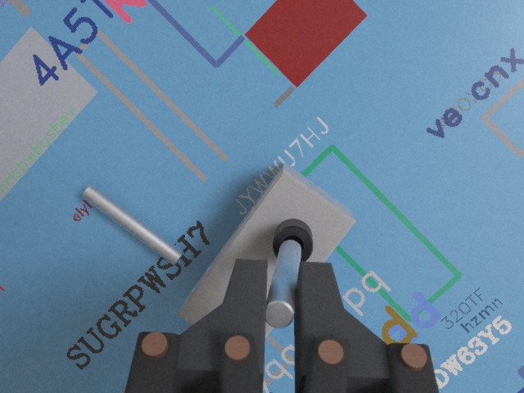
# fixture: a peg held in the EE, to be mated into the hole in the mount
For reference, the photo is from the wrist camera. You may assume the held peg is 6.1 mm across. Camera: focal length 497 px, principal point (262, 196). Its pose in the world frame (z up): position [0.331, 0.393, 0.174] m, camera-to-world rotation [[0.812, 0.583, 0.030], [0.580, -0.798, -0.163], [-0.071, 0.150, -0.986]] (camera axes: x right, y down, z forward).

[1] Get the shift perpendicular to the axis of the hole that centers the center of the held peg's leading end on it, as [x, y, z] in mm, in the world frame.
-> [0.4, 0.5, 0.0]

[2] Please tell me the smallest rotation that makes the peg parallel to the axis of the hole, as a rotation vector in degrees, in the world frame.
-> [-5, 0, 0]

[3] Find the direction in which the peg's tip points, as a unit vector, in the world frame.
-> [0.00, 0.08, -1.00]

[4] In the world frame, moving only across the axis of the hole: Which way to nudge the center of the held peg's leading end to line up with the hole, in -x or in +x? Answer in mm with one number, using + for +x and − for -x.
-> 0.4

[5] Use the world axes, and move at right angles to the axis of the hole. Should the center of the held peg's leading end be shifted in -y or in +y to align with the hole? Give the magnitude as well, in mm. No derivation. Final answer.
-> 0.5 mm +y

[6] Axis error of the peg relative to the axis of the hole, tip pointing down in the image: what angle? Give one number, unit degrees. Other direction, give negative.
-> -3.9

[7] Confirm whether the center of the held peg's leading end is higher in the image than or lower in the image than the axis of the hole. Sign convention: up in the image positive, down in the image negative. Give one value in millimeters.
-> -0.2

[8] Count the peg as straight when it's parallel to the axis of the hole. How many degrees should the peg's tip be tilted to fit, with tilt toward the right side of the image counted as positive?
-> -2.6°

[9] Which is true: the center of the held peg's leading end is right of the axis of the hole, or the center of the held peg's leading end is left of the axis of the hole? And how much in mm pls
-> 0.6 mm left
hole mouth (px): (292, 246)
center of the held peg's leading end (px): (290, 249)
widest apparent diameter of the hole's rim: 22 px
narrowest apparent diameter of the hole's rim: 21 px
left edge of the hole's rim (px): (281, 246)
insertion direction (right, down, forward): [0.07, -0.15, 0.99]

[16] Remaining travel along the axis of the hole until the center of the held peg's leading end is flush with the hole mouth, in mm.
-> Can't tell exactly when looking along the axis: probably 0 to 6 mm. A look from the side would help.
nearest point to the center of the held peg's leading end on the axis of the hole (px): (292, 249)
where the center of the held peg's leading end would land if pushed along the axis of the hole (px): (290, 246)
